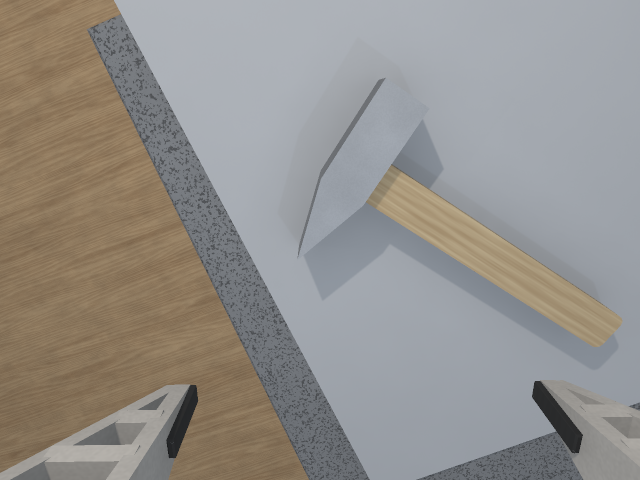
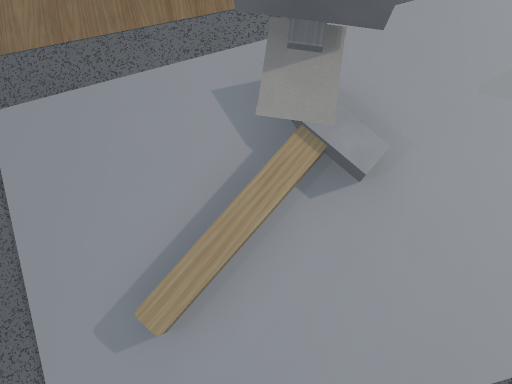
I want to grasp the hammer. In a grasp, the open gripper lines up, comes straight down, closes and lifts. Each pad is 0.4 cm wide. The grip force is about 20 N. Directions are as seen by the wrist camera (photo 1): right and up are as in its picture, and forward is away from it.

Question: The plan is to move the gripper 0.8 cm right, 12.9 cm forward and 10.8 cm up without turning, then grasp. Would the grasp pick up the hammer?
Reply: No

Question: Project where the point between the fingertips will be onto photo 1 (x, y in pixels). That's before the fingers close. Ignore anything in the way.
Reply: (355, 96)
